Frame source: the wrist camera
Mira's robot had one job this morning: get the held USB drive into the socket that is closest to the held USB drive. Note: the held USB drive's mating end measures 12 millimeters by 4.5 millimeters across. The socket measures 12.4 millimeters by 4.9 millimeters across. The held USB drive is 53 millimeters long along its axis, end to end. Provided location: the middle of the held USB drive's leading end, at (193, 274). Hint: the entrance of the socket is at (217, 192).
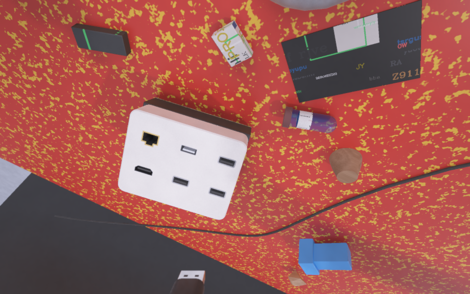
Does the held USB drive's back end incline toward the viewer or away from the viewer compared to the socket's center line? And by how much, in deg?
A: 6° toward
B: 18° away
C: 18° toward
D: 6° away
C
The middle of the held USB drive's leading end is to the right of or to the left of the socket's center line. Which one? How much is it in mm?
Right, 0.6 mm
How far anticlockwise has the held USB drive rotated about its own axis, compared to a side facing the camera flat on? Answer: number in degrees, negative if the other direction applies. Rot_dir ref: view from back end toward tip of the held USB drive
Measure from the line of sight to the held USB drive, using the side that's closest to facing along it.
18
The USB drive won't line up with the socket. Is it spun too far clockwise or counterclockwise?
It's spun 17° too far counterclockwise.
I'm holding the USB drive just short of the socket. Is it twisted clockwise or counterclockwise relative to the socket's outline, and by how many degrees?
Counterclockwise, 17 degrees.
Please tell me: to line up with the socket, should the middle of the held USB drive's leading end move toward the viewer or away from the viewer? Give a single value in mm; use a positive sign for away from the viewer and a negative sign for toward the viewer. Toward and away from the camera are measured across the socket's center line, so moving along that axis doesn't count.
0.6
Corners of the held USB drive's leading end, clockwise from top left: (181, 270), (205, 270), (205, 279), (181, 279)
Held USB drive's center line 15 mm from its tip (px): (187, 290)
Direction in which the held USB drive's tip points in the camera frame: [0.00, 0.00, 1.00]
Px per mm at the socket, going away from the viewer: 1.1
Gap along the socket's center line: 90.5 mm
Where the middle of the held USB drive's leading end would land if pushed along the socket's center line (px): (218, 192)
